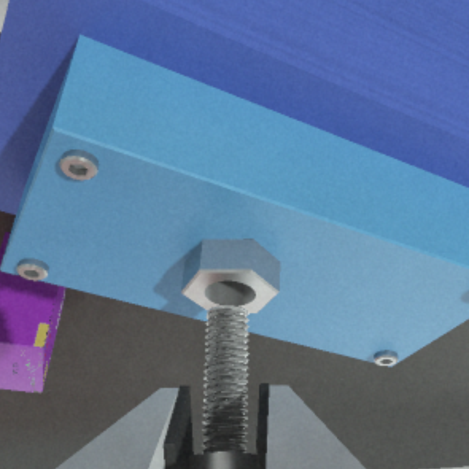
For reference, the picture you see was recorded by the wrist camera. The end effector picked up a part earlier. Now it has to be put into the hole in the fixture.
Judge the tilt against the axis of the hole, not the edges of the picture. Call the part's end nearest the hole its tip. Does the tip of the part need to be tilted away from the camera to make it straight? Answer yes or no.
yes
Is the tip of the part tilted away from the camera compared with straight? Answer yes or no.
no
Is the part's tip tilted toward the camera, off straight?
Yes.
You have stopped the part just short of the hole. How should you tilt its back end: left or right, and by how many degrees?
Left, 3.0°
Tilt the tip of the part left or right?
Right
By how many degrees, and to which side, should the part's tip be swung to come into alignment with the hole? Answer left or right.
3.0 degrees, right
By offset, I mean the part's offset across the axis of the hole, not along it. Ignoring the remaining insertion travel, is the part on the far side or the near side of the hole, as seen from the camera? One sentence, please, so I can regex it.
It is on the far side.
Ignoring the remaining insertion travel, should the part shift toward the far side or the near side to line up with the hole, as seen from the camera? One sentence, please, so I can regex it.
It should shift toward the near side.
